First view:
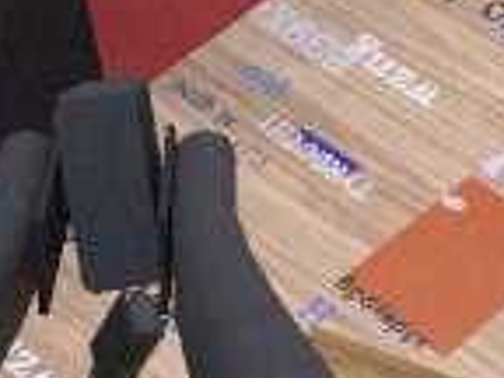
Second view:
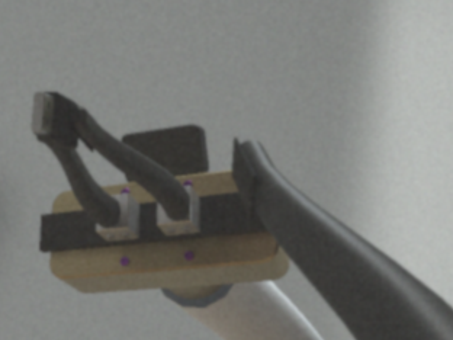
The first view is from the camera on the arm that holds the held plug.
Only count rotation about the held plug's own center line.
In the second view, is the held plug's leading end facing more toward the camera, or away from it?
Toward
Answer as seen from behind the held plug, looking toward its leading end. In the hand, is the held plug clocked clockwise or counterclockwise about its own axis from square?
Counterclockwise
